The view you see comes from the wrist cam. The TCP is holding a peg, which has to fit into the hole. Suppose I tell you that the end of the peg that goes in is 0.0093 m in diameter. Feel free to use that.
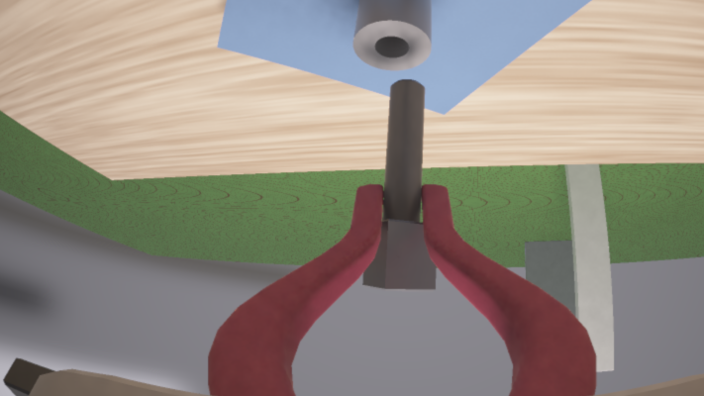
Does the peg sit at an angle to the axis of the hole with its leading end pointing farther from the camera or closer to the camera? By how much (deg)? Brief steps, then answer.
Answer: If it were straight, the peg would be seen about 55° from end-on
It's seen about 65° from end-on
Its back end leans 65 - 55 = 10° farther from the camera, so its leading end points closer to the camera
Answer: closer, 10 deg
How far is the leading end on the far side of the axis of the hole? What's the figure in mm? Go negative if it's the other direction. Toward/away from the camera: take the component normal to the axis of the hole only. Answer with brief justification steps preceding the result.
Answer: Leading end at [407, 84], hole at [392, 47]
Gap along the axis ≈ 12.2 mm
Pushed straight in, it lands at [409, 50]
Its miss has a component of 1.9 px farther from the camera
Scale that way ≈ 2.26 px/mm
Offset = 1.9 / 2.26 = 0.8 mm
Answer: 0.8
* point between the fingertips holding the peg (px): [402, 190]
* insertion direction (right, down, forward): [0.04, -0.93, 0.36]
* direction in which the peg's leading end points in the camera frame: [0.05, -0.98, 0.19]
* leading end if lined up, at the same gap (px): [389, 82]
